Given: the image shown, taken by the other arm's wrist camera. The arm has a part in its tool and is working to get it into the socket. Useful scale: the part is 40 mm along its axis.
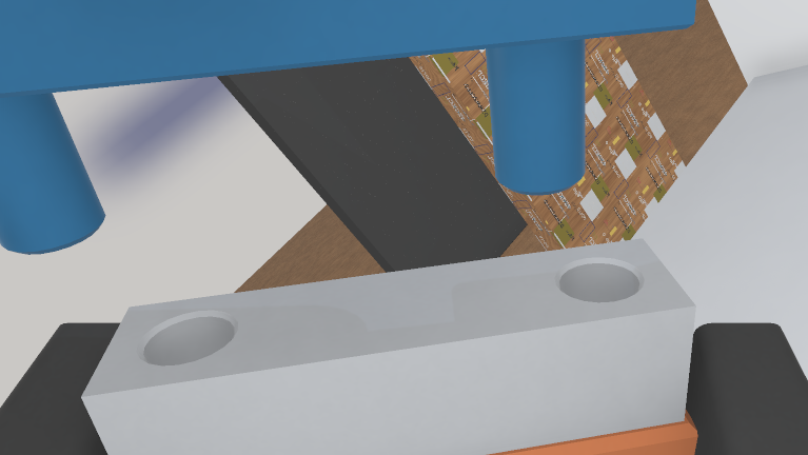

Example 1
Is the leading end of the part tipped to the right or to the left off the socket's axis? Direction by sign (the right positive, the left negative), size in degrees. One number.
1

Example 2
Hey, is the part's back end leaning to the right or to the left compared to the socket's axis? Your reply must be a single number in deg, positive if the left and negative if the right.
1

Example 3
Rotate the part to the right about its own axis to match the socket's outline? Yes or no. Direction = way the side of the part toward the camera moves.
Yes

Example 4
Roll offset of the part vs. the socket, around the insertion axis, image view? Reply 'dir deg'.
cw 3

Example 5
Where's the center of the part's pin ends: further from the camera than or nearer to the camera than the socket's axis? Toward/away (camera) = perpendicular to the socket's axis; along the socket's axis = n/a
Nearer

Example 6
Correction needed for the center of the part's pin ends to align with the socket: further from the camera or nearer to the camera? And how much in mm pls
Further, 2.1 mm

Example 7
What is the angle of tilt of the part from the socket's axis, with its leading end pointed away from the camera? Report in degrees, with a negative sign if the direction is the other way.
3

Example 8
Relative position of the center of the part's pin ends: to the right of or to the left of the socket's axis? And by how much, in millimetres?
Left, 7.0 mm

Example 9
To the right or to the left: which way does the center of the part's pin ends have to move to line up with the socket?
Right
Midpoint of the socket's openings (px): (401, 306)
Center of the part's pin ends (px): (304, 205)
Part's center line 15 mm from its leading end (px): (259, 25)
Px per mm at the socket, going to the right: 10.1
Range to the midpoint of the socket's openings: 7.1 cm
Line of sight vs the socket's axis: 58 degrees
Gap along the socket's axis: 13.2 mm
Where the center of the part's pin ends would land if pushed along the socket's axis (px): (332, 331)
